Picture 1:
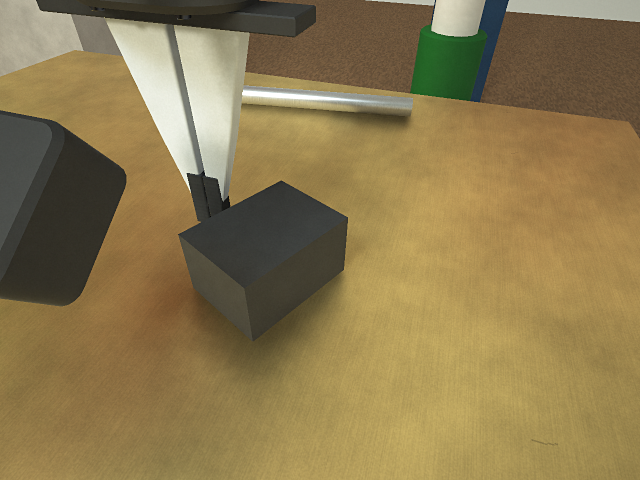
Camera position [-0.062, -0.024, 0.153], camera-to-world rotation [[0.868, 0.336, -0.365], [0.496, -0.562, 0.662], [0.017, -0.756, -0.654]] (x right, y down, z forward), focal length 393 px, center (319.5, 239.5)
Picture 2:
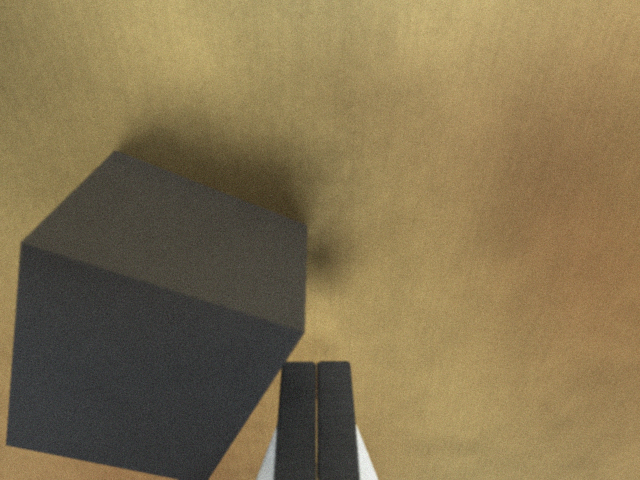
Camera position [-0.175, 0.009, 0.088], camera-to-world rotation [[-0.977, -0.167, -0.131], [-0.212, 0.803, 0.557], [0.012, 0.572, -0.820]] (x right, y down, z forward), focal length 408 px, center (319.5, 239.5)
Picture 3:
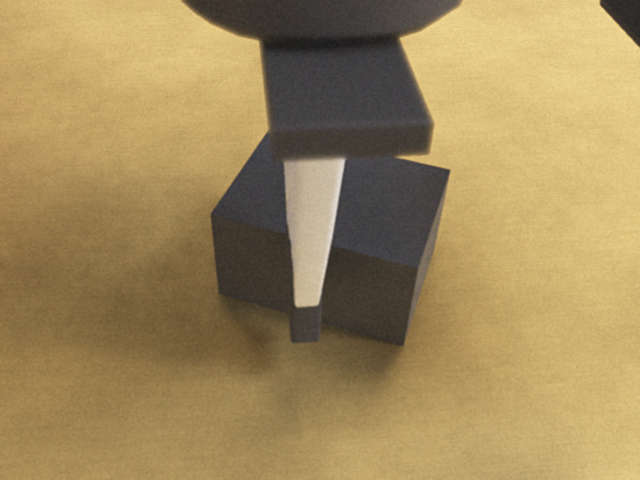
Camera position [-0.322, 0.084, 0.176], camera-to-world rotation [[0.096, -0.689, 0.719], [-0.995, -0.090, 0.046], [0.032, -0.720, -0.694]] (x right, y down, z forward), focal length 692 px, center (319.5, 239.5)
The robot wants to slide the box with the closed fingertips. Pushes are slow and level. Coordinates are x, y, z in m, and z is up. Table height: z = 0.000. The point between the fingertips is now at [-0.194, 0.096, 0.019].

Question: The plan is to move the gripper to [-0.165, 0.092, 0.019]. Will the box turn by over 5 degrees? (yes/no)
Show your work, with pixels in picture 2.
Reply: The push goes from [316, 370] to [205, 344].
In picture 2, it goes mostly left.
The center of mass is at [163, 330]. Projected to the push's height, it's at [161, 335].
The push's line passes through the center of mass.
Pushing left, through the center of mass, slides it with almost no turn.
Answer: no
